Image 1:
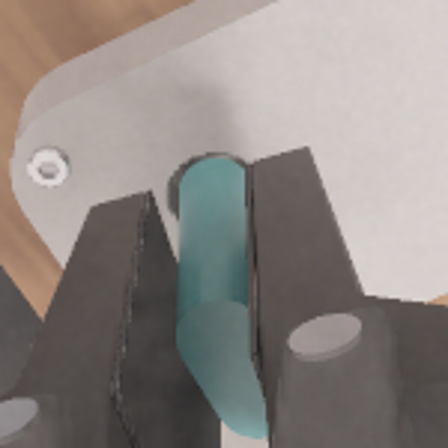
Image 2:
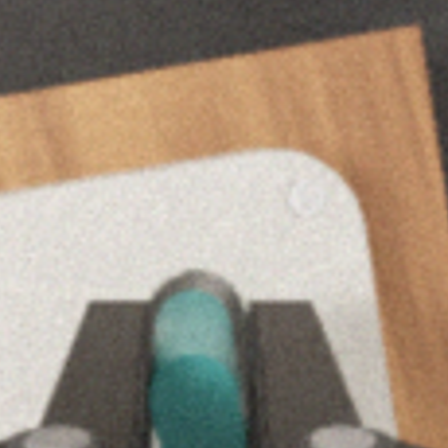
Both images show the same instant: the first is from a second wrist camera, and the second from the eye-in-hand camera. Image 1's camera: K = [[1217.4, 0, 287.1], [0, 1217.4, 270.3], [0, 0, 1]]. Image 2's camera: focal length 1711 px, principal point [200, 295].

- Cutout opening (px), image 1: [231, 223]
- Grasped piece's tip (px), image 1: [232, 220]
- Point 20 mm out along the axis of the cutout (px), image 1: [241, 333]
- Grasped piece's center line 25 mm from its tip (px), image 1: [239, 349]
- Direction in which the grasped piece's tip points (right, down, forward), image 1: [-0.06, -0.51, 0.86]
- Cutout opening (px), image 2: [202, 354]
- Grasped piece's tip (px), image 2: [199, 362]
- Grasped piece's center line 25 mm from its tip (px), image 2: [200, 427]
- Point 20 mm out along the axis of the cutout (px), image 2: [203, 389]
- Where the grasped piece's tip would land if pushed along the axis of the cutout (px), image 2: [199, 361]
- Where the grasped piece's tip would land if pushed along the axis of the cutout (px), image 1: [232, 217]

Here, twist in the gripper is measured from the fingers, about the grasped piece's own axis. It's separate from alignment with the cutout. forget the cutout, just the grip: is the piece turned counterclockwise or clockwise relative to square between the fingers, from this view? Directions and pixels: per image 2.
counterclockwise

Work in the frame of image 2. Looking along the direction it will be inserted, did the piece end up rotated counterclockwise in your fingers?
Yes

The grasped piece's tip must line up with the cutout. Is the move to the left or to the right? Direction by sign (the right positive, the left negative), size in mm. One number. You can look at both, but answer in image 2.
0.3

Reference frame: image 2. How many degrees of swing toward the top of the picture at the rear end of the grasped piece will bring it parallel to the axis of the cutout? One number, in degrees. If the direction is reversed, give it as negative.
4.0

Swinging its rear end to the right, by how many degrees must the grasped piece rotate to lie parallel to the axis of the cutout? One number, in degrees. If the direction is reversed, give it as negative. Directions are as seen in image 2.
-0.1

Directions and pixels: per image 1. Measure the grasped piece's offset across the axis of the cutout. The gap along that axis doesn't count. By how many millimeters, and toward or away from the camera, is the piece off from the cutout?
0.8 mm toward the camera.

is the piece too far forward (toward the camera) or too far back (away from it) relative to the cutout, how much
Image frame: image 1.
too far forward, 0.8 mm
